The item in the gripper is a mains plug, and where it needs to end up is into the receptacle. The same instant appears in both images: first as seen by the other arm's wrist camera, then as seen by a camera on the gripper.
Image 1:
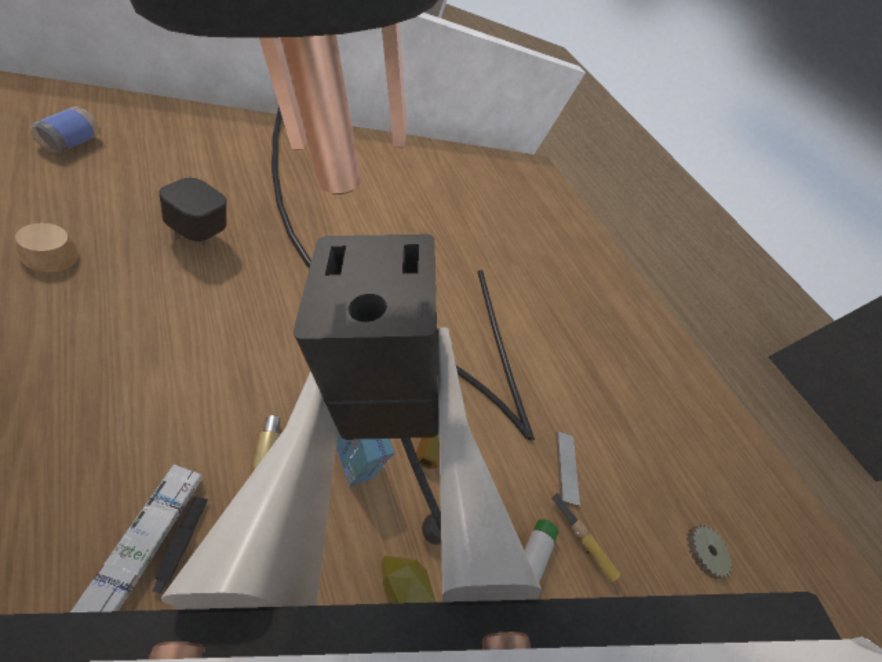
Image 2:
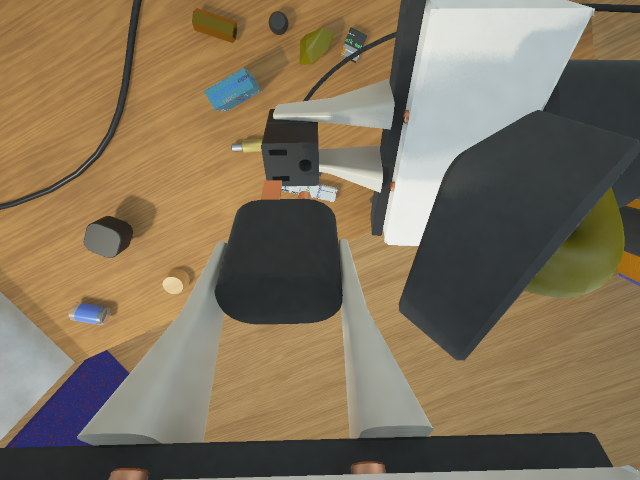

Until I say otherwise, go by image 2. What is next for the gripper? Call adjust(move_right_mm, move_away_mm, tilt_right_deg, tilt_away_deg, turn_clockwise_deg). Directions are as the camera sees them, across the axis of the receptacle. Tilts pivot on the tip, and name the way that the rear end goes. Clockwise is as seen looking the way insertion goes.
adjust(0.0, 0.0, 0, 0, 0)
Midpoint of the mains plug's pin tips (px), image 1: (347, 158)
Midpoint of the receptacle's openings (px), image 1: (370, 280)
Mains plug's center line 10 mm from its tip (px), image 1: (329, 67)
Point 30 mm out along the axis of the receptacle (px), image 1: (330, 74)
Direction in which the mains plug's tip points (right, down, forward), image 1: [0.01, 0.63, 0.78]
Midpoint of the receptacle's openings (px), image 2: (291, 165)
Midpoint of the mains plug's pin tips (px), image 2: (289, 195)
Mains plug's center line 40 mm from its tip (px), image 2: (281, 281)
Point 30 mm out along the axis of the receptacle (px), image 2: (287, 211)
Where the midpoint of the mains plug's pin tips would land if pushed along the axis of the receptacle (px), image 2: (291, 165)
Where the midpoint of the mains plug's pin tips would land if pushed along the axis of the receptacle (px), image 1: (370, 280)
